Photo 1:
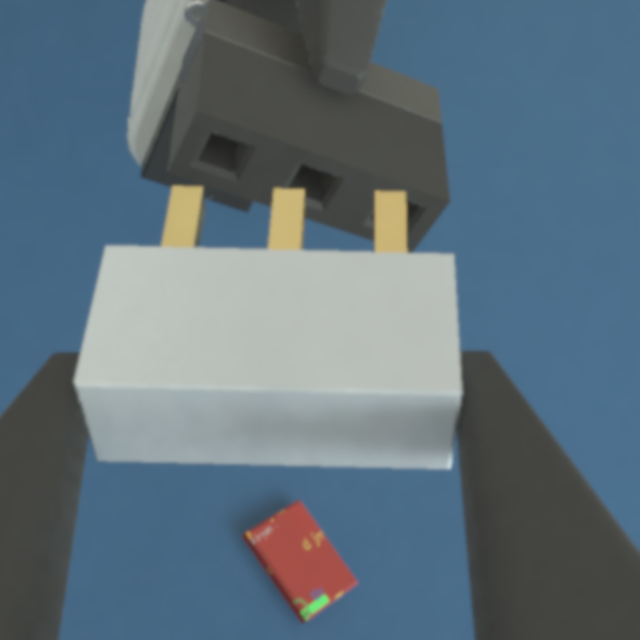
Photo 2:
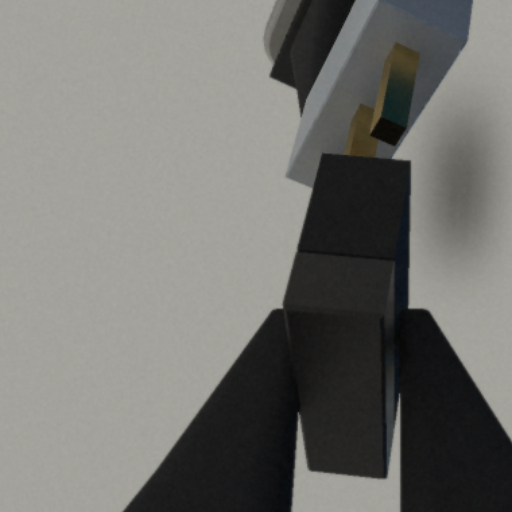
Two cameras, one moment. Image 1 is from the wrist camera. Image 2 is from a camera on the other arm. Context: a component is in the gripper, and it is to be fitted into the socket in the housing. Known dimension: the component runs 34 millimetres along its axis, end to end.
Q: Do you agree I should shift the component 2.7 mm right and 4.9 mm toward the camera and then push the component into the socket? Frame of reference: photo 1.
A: No. That move goes the wrong way. Tilt the component's tail end 2 deg right, pivoting on its leading end. Turn it 25 deg clockwise, as seen from its tail end. Shift the component 2.7 mm right and 4.9 mm away from the camera. Then push it straight in.
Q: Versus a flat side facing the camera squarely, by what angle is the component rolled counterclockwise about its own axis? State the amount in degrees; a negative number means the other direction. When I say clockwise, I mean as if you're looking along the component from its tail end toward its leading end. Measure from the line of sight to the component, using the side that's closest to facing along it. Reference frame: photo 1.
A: 5
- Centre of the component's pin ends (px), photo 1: [289, 200]
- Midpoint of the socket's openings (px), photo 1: [311, 187]
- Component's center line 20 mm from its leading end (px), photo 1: [279, 325]
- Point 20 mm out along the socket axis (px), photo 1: [310, 304]
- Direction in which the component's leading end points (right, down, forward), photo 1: [0.01, -0.76, 0.65]
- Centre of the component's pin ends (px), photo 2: [351, 189]
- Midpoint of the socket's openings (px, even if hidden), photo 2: [369, 256]
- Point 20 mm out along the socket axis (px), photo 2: [389, 156]
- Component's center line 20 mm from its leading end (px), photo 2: [372, 93]
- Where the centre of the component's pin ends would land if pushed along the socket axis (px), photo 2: [342, 230]
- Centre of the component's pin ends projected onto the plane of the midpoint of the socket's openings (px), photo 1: [290, 157]
